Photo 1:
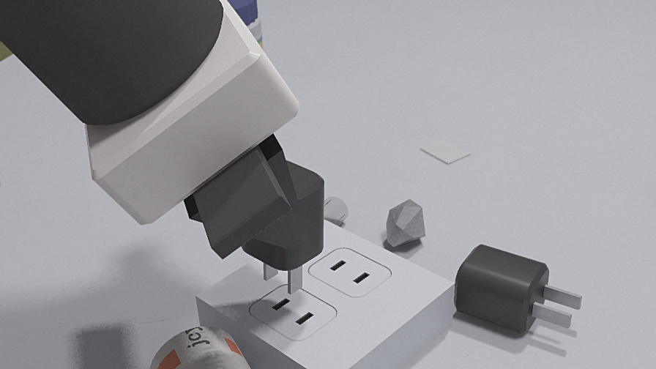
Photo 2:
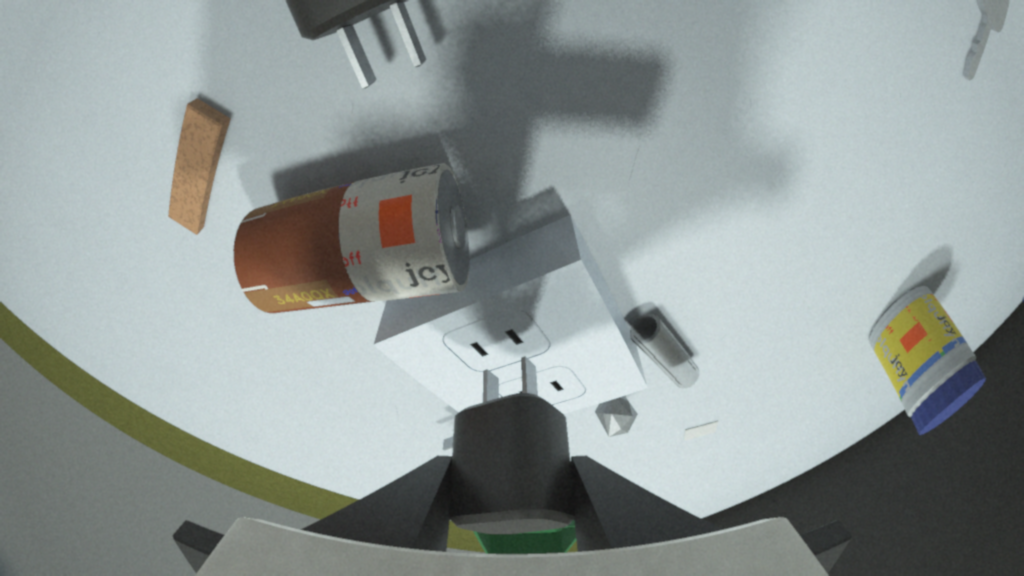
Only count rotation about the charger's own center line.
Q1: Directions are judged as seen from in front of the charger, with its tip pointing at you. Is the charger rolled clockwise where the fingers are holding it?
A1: Yes

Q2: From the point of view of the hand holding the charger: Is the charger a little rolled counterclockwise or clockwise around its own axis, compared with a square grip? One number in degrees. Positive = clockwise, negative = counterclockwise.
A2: -31.1

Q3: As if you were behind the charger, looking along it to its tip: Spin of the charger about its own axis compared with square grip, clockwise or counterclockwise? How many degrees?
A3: 31.1 deg counterclockwise
